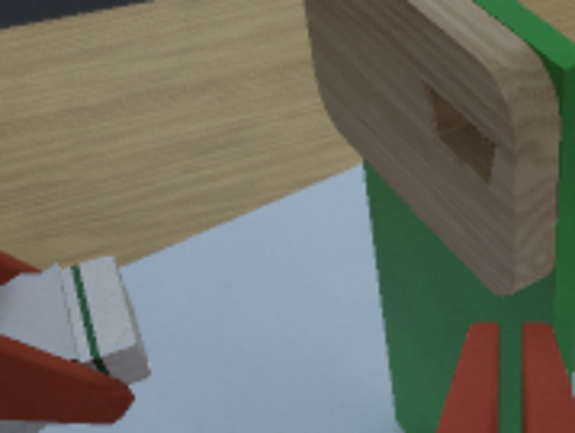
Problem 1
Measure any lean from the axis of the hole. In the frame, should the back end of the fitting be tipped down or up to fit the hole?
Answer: down

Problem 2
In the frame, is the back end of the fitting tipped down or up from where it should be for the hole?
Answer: up

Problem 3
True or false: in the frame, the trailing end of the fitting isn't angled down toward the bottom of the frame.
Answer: True

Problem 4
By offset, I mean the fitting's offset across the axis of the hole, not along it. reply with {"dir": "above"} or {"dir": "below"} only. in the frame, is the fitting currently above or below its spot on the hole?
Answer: {"dir": "below"}

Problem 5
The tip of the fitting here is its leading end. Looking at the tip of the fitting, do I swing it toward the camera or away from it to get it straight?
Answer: Away

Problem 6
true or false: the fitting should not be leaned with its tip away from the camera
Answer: false

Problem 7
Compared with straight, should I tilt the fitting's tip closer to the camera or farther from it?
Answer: Farther from the camera.
